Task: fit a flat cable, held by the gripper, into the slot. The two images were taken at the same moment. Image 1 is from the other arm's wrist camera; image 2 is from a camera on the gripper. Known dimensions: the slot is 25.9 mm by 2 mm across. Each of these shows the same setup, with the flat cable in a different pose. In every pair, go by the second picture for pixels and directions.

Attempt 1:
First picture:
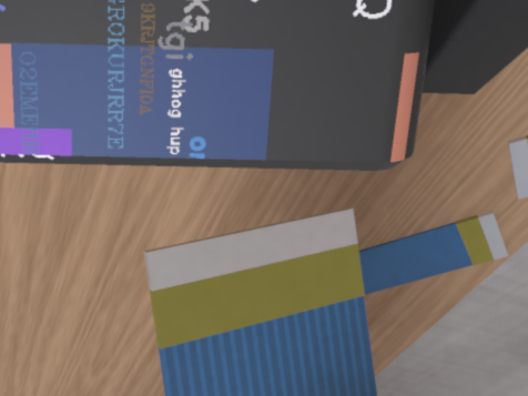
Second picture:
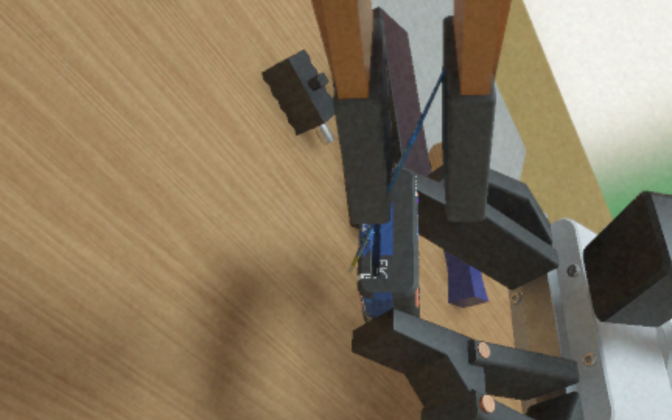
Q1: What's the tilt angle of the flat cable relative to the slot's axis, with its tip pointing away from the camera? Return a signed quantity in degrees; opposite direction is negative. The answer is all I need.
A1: 12
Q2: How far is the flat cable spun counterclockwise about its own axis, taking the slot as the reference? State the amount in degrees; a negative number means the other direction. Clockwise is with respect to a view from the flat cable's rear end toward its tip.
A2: -20

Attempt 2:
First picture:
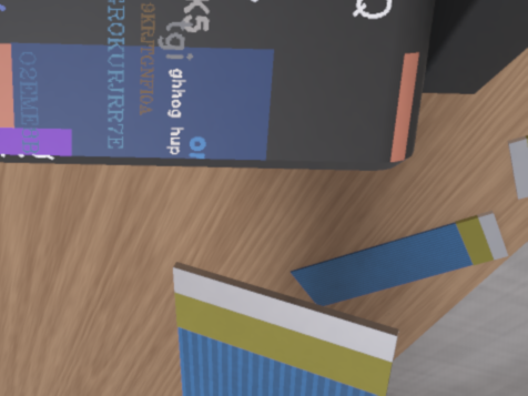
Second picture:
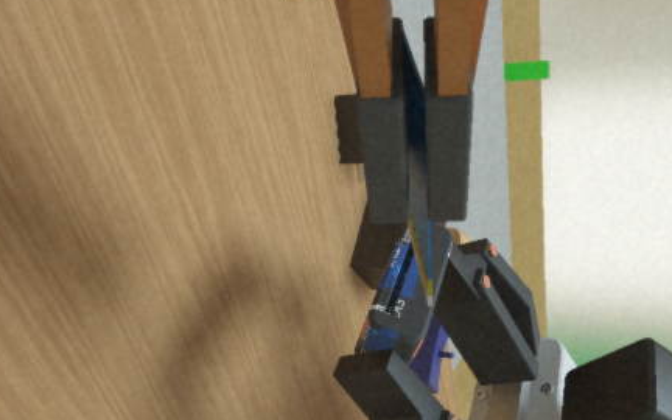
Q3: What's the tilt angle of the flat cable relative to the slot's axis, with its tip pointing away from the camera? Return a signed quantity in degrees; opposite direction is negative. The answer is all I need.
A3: 6
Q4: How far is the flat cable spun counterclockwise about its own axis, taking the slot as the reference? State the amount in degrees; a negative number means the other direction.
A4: 27

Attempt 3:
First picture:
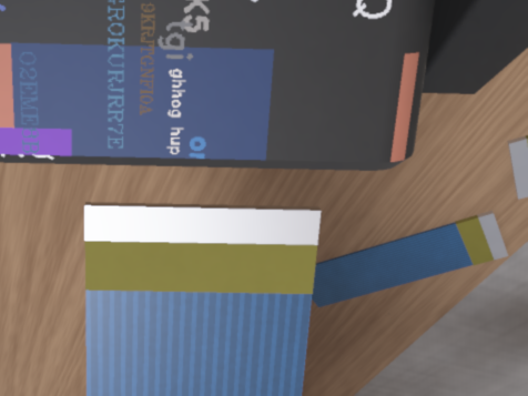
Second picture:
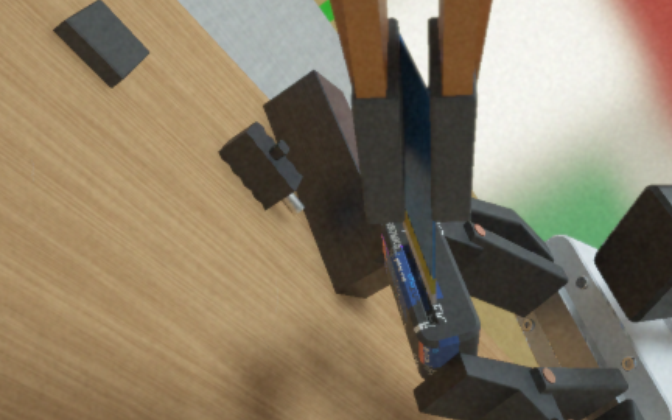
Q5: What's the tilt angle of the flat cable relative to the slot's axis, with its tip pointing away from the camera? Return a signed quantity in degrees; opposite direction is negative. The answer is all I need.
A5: 0
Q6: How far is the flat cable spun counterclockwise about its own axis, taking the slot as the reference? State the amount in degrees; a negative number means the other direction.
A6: 0

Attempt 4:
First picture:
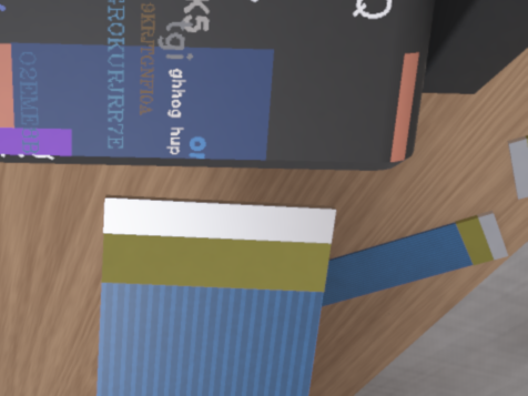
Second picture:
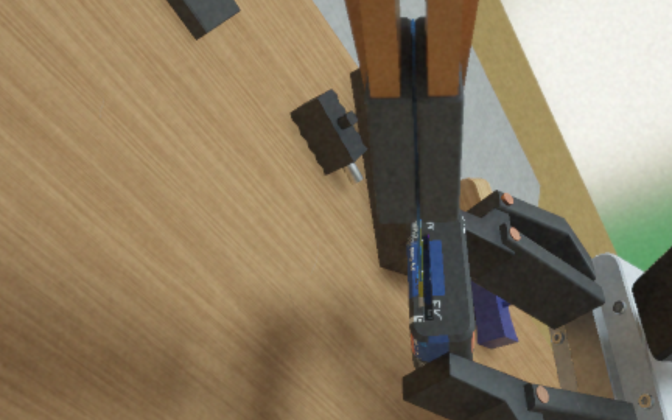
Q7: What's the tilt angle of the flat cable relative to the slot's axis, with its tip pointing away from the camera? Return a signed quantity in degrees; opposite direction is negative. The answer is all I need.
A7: -2
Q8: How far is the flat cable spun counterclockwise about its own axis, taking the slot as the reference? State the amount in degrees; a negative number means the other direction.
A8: -1

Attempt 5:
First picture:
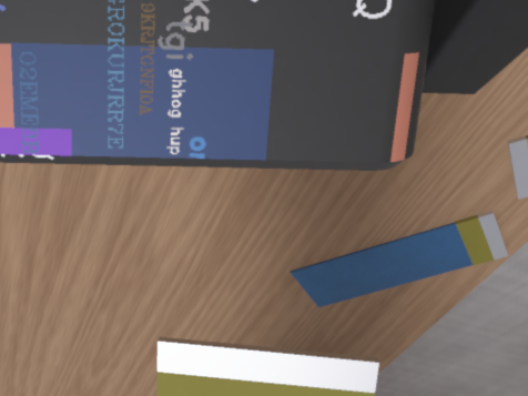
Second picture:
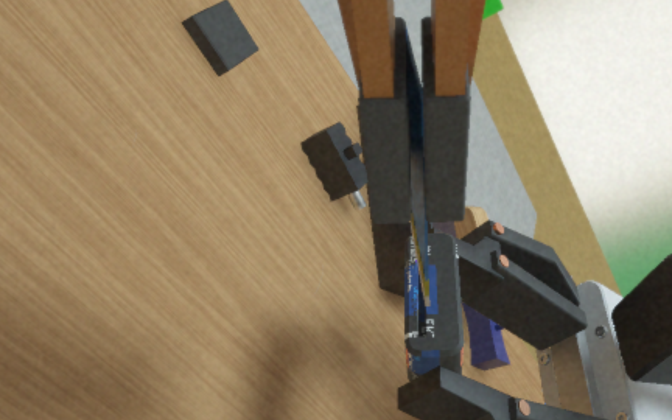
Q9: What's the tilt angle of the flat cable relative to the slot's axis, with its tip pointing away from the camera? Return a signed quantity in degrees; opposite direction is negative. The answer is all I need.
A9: 0
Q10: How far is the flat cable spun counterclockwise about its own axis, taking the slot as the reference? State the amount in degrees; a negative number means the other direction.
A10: 8
